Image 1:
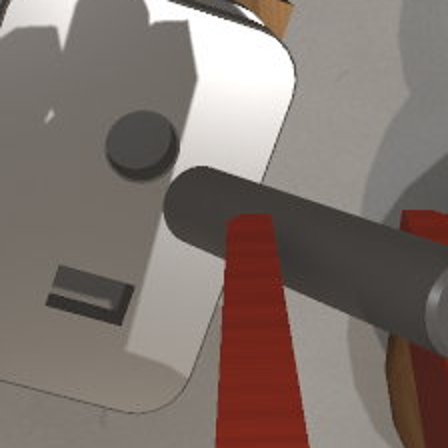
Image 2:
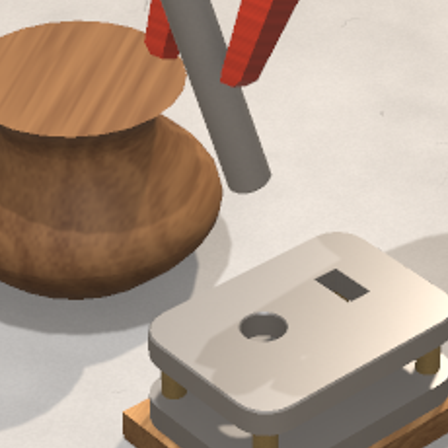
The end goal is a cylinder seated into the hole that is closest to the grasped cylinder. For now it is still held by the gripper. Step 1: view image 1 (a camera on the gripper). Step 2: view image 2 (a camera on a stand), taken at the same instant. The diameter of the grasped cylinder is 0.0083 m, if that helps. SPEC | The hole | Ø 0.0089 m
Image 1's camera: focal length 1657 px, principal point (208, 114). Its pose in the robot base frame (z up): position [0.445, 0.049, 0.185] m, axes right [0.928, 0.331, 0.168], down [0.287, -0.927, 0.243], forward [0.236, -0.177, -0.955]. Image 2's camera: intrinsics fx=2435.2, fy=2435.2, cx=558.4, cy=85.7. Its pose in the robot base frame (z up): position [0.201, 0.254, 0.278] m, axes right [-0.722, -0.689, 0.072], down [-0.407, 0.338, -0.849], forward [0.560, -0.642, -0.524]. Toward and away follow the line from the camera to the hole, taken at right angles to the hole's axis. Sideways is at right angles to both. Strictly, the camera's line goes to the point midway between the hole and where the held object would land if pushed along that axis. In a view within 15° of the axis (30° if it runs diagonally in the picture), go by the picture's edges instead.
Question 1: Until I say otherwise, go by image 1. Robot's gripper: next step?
Tilt the cylinder's tail end 17.3° left, pivoting on its leading end. Shift the cylinder 2 mm left and 3 mm farther from the camera. Then guide it straight in.
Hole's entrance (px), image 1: (142, 147)
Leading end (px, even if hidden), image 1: (197, 204)
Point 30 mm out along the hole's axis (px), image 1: (178, 219)
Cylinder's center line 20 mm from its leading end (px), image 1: (289, 239)
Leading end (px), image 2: (250, 182)
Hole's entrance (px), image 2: (263, 326)
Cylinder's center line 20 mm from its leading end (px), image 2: (218, 92)
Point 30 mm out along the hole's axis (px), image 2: (264, 199)
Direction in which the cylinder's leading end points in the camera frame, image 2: [0.23, 0.84, 0.50]
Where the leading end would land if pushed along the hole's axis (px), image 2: (249, 334)
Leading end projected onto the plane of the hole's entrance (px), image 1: (151, 120)
